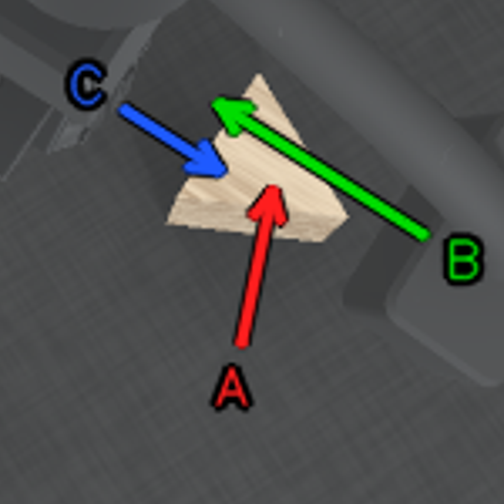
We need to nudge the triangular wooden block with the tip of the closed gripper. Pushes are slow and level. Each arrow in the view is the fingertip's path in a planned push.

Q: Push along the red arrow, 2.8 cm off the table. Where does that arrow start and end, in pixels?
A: From (241, 343) to (272, 191)

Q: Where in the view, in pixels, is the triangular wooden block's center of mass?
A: (251, 177)

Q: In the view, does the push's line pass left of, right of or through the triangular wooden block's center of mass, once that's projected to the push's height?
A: Right of it

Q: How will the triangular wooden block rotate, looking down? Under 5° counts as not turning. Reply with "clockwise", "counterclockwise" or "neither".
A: counterclockwise
